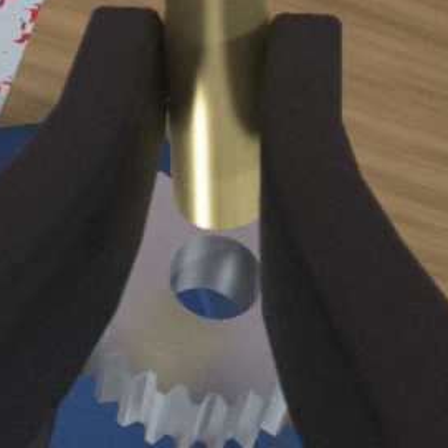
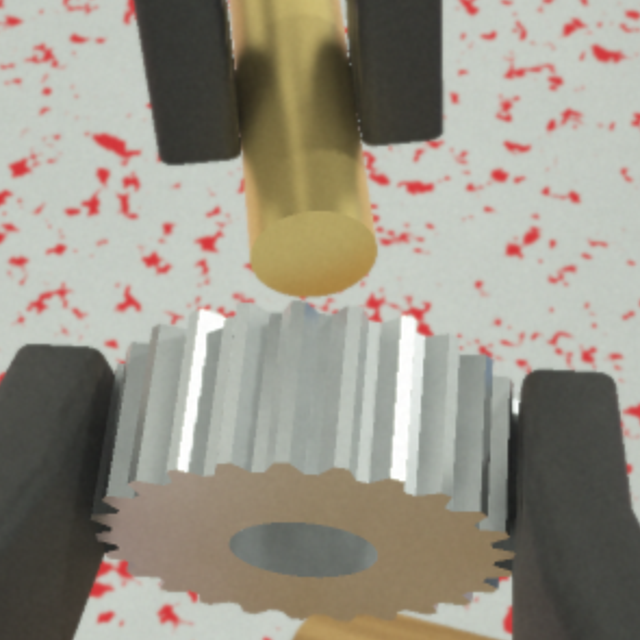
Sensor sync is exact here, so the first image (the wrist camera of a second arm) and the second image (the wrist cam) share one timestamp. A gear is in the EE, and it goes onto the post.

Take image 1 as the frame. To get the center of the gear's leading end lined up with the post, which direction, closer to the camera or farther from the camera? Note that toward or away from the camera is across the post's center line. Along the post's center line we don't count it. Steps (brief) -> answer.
Image 1: leading end at (216, 276), post at (221, 193)
Image 2: leading end at (317, 402), post at (314, 255)
Let g be the gap along the axis, d the offset away from image 1's camera, and s the offset to the right in image 1
s ≈ -0.9 mm
In image 1 it looks 9.5 mm out along the axis: 0.72 g - 0.7 d = 9.5
In image 2 it looks 11.4 mm out along the axis: 0.74 g + 0.66 d + 0.09 s = 11.4
Solving: g = 14.4 mm, d = 1.2 mm
Answer: Closer
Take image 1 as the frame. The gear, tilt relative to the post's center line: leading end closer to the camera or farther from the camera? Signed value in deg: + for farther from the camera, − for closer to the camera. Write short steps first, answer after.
Leading end at (216, 276)
10 mm back along its center line: (204, 318)
If it were straight, that would be at (217, 333)
The difference has a component of 13.0 px farther from the camera
At about 6.54 px/mm, that's 13.0 / 6.54 = 2.0 mm
Its rear end leans asin(2.0 / 10) = 12° that way, so its leading end points closer to the camera
Answer: -12
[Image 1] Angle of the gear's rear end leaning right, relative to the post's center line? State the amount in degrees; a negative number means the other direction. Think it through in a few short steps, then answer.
Leading end at (216, 276)
10 mm back along its center line: (204, 318)
If it were straight, that would be at (217, 333)
The difference has a component of 13.0 px left
At about 8.17 px/mm, that's 13.0 / 8.17 = 1.6 mm
Its rear end leans asin(1.6 / 10) = 9° that way, so its leading end points right
Answer: -9
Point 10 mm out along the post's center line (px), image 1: (223, 257)
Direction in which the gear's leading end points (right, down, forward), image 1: [0.17, -0.71, -0.68]
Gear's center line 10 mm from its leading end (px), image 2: (306, 521)
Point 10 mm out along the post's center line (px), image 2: (324, 348)
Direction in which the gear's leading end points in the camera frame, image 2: [0.06, -0.85, 0.52]
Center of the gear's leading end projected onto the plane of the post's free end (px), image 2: (303, 265)
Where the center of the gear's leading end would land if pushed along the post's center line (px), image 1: (213, 186)
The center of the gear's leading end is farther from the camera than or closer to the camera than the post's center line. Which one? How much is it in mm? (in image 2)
Farther, 1.1 mm
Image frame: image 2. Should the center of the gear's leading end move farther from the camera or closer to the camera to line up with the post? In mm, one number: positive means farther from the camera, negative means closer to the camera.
-1.1
